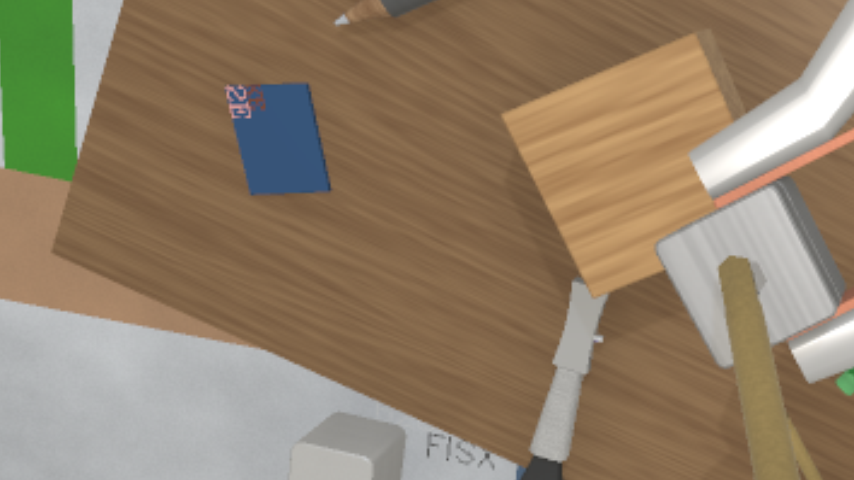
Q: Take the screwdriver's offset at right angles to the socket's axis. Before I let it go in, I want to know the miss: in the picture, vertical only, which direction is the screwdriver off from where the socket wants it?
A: Up
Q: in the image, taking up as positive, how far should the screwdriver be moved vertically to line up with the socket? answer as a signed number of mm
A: -2 mm
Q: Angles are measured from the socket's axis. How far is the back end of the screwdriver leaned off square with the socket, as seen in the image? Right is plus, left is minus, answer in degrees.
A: 11.7°
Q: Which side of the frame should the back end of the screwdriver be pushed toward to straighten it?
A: Left
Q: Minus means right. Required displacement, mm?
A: -1 mm
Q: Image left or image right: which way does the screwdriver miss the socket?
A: Image left
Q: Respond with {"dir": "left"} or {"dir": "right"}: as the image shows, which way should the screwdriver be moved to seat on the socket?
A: {"dir": "right"}
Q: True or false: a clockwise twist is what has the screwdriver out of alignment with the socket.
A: True
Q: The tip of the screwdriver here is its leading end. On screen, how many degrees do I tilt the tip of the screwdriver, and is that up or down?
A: 24.2°, down
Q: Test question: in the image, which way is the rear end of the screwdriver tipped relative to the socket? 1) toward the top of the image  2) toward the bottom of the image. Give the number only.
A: 2
